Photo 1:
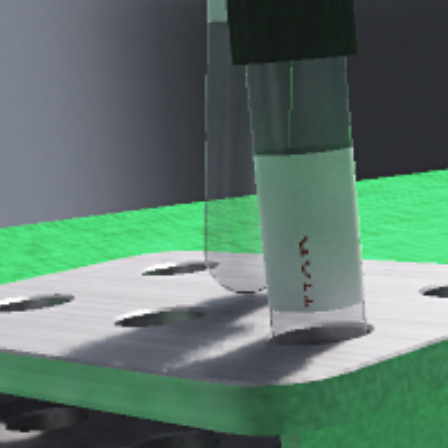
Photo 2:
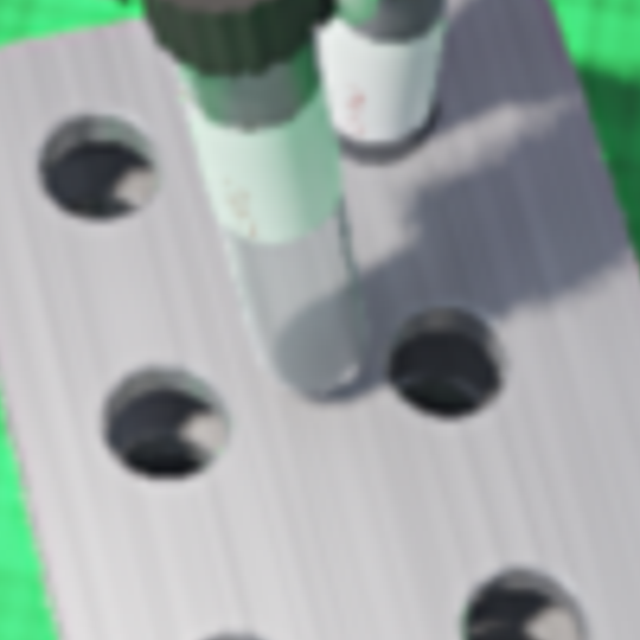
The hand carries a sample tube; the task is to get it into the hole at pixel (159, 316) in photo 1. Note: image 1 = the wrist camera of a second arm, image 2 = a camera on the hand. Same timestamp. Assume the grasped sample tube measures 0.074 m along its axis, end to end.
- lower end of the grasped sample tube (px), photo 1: (244, 293)
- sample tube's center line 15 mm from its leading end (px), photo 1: (246, 185)
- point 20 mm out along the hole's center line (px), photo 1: (142, 168)
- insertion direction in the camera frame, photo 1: [0.09, 0.97, 0.25]
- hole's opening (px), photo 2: (447, 360)
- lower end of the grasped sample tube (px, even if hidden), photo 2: (315, 359)
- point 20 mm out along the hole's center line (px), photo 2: (467, 273)
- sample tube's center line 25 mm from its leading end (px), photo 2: (289, 244)
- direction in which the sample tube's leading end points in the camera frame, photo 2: [0.07, 0.29, 0.95]
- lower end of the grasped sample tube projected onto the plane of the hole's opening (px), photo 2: (314, 363)
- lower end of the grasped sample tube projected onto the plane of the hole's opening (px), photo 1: (245, 298)
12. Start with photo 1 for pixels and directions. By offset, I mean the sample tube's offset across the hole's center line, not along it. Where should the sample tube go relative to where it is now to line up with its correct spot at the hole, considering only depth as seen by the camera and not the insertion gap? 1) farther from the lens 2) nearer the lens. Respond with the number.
2
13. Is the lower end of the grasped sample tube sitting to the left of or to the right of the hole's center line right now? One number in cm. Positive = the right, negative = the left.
1.19
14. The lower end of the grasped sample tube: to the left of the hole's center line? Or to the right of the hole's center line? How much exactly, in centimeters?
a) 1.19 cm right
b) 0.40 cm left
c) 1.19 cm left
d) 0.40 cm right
a
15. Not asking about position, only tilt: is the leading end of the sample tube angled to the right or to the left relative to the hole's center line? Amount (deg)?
7.2 degrees left
